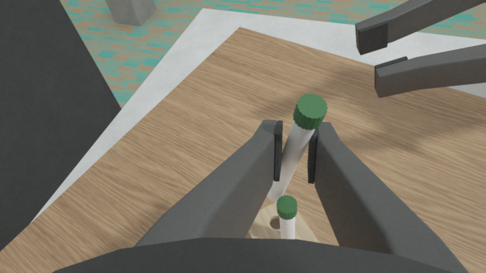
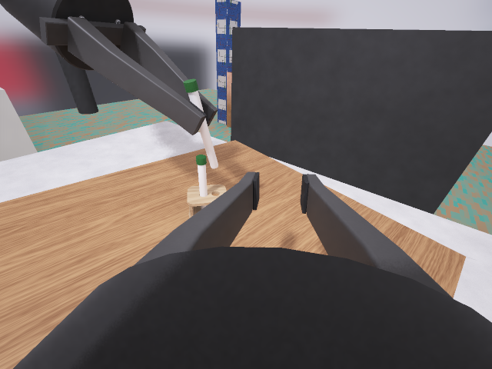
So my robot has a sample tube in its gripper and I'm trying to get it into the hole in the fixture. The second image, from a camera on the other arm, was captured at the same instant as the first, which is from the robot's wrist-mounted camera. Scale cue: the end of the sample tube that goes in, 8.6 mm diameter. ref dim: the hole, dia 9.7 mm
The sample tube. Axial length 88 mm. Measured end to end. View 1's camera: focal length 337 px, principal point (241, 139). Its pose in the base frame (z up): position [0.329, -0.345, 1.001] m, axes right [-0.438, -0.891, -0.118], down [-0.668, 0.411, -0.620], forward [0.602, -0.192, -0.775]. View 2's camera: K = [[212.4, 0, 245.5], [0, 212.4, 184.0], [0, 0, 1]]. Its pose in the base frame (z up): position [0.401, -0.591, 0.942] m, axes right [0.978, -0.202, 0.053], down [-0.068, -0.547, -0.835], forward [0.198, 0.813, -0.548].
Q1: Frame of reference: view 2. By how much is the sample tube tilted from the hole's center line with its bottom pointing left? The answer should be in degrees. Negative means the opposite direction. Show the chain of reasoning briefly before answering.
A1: Bottom at (214, 166)
50 mm back along its center line: (202, 123)
If it were straight, that would be at (213, 120)
The difference has a component of 11.1 px left
At about 1.07 px/mm, that's 11.1 / 1.07 = 10.4 mm
Its top leans asin(10.4 / 50) = 12° that way, so its bottom points right
Answer: -12

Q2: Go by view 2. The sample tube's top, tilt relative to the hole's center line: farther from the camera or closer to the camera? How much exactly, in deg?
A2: 6 deg closer
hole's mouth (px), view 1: (276, 222)
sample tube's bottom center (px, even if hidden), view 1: (274, 195)
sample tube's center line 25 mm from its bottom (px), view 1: (282, 177)
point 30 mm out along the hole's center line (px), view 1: (274, 200)
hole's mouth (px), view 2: (215, 193)
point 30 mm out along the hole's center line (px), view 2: (215, 171)
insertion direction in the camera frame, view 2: [-0.05, 0.83, 0.55]
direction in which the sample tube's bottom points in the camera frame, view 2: [0.14, 0.74, 0.65]
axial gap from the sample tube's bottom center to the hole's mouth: 36.2 mm
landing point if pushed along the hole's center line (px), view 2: (215, 193)
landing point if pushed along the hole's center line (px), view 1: (277, 222)
